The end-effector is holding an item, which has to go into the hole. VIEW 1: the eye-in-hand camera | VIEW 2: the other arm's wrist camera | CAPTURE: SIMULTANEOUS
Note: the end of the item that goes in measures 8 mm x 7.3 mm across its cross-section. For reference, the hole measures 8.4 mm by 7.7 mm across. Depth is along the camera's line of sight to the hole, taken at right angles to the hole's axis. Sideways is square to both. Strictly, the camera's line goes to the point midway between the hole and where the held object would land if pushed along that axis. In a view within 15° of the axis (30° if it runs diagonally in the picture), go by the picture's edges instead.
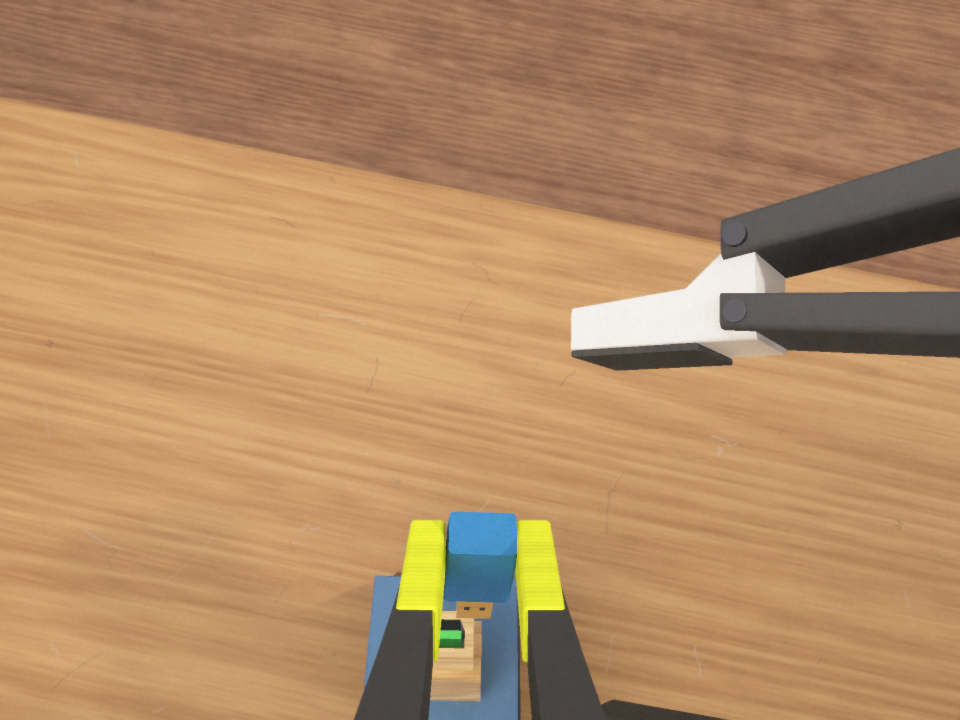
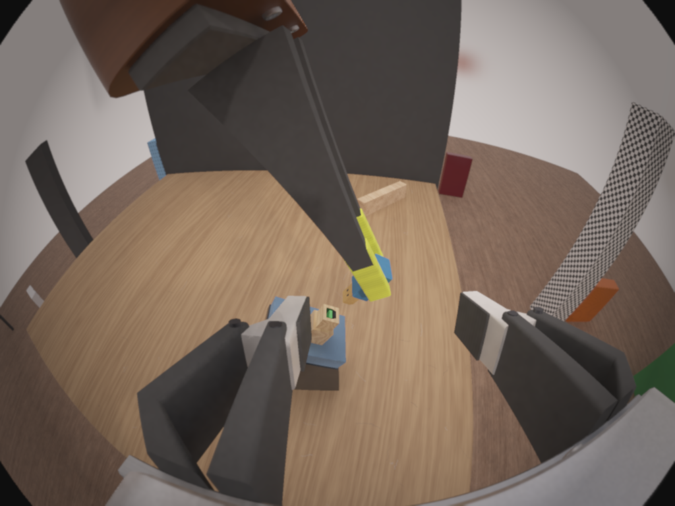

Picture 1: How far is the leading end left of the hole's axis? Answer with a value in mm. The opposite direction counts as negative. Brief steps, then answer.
Leading end at [473, 603], hole at [449, 633]
Gap along the axis ≈ 28.5 mm
Pushed straight in, it lands at [473, 643]
Its miss has a component of 24.3 px right
Scale that way ≈ 3.78 px/mm
Offset = 24.3 / 3.78 = 6.4 mm
=> -6.4

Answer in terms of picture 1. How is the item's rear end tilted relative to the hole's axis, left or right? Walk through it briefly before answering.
Leading end at [473, 603]
30 mm back along its center line: [481, 544]
If it were straight, that would be at [472, 551]
The difference has a component of 9.5 px right
At about 4.76 px/mm, that's 9.5 / 4.76 = 2.0 mm
Its rear end leans asin(2.0 / 30) = 4° that way, so its leading end points left
=> Right

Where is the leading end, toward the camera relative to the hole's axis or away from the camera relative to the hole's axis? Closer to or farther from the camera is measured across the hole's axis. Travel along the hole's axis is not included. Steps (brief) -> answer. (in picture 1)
Picture 1: leading end at [473, 603], hole at [449, 633]
Picture 2: leading end at [347, 298], hole at [331, 313]
Let g be the gap along the axis, d the offset away from picture 1's camera, and s the offset to the right in picture 1
s ≈ 6.4 mm
In picture 1 it looks 6.1 mm out along the axis: 0.32 g + 0.95 d - 0.04 s = 6.1
In picture 2 it looks 13.2 mm out along the axis: 0.65 g + 0.47 d - 0.6 s = 13.2
Solving: g = 28.3 mm, d = -2.8 mm
=> Toward

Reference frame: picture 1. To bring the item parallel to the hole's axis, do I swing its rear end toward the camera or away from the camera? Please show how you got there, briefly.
If it were straight, the item would be seen about 20° from end-on
It's seen about 24° from end-on
Its rear end leans 24 - 20 = 4° away from the camera, so its leading end points toward the camera
=> Toward
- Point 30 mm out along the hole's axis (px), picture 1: [445, 591]
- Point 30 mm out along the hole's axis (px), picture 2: [352, 290]
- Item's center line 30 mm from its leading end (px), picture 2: [377, 271]
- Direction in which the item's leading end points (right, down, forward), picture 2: [-0.50, 0.59, 0.64]
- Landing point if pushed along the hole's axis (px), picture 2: [327, 320]
